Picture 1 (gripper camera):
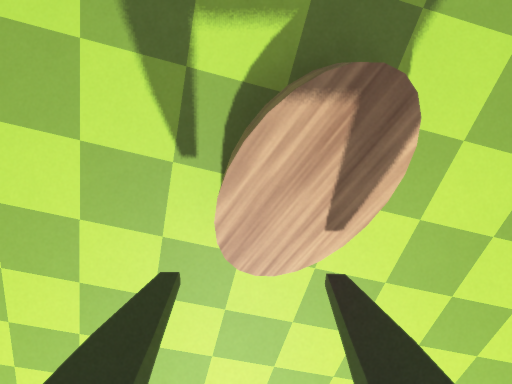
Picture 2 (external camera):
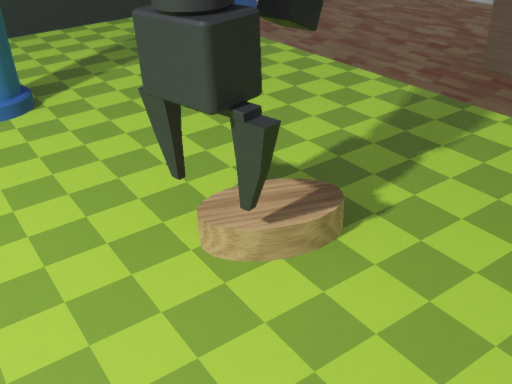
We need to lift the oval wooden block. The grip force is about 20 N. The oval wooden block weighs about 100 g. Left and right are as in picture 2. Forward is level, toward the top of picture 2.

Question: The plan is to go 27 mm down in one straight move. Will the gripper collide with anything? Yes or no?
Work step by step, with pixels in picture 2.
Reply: Path of the gripper's tip: (211, 192) to (214, 222)
Height above the table: 44 mm to 18 mm
After 18 mm, a finger hits the oval wooden block at (253, 228).
Answer: Yes
